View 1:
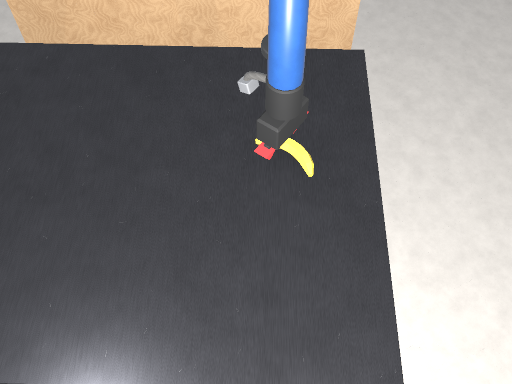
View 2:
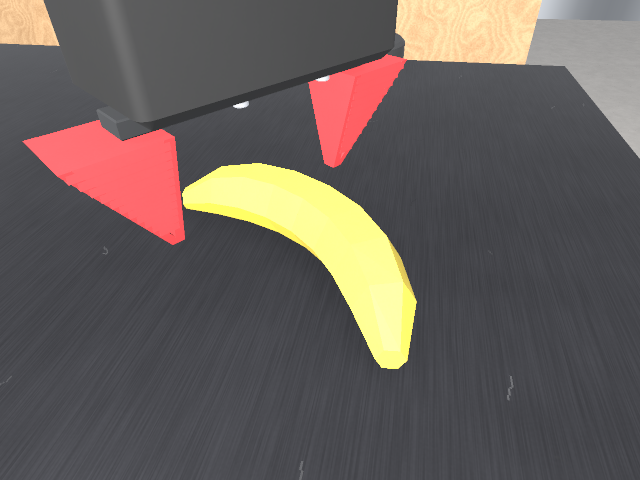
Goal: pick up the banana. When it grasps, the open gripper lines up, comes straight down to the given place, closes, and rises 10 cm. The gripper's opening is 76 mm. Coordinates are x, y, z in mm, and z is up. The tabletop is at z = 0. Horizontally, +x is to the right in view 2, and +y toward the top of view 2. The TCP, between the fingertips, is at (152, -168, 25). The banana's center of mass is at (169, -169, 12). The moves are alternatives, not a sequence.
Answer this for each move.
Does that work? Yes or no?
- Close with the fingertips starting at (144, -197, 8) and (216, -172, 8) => Yes
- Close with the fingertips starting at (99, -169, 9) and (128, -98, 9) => No
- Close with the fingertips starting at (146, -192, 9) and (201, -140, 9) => Yes
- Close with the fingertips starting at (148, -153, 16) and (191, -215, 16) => No
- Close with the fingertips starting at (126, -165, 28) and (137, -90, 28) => No
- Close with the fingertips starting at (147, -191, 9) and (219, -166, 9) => Yes
